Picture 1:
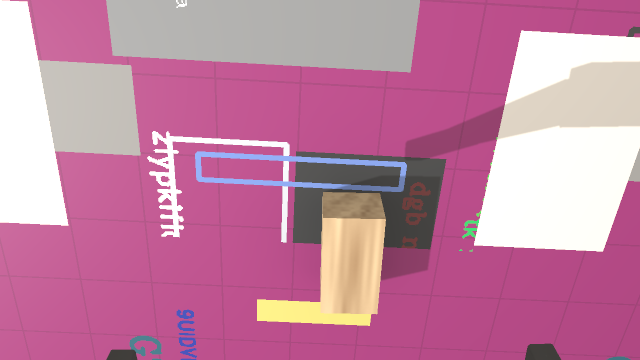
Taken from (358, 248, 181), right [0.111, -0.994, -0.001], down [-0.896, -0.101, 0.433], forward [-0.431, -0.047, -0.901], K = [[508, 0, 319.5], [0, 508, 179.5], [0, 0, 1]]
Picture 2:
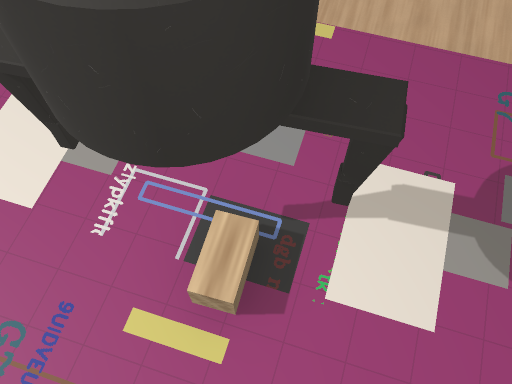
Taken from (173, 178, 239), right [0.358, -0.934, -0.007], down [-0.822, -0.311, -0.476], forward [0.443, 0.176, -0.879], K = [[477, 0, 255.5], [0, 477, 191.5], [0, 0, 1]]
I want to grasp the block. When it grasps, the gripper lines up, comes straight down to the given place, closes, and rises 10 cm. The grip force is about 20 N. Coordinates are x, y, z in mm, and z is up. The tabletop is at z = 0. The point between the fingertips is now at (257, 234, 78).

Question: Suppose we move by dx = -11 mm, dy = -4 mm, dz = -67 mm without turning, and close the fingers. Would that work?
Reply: Yes

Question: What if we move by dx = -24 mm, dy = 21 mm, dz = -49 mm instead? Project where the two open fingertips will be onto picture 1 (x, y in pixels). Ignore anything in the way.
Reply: (127, 303) and (405, 300)

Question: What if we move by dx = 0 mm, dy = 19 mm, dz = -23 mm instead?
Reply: (98, 298) and (436, 293)
